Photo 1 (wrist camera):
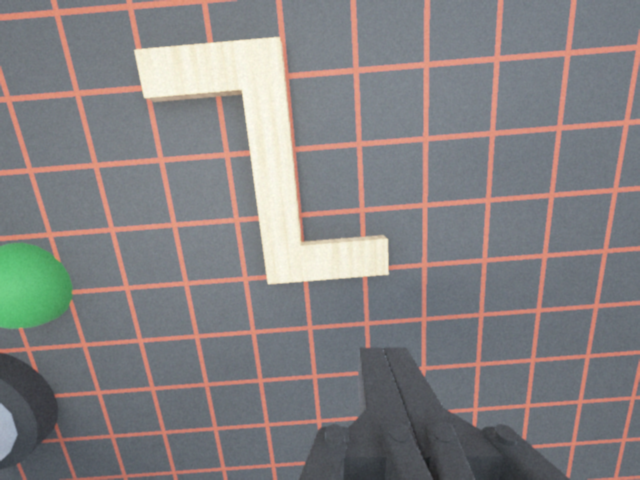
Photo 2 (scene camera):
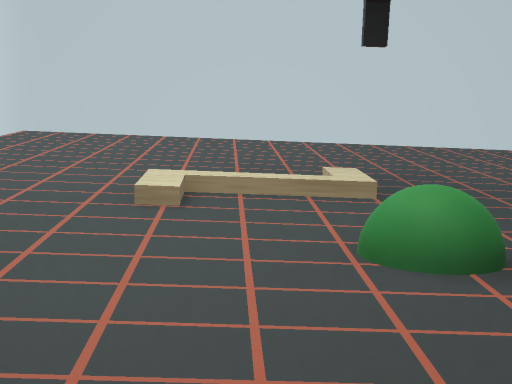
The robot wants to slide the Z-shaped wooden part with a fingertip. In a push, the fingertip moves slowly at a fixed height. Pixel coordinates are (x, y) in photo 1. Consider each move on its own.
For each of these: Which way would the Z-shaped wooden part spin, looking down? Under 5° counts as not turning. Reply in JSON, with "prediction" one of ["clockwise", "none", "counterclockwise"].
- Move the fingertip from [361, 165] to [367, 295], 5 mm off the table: {"prediction": "clockwise"}
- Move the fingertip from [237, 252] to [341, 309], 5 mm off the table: {"prediction": "counterclockwise"}
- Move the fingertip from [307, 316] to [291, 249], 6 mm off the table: {"prediction": "none"}
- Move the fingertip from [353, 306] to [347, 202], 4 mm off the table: {"prediction": "counterclockwise"}
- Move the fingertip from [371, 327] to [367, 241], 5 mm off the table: {"prediction": "counterclockwise"}
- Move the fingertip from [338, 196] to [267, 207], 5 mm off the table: {"prediction": "clockwise"}
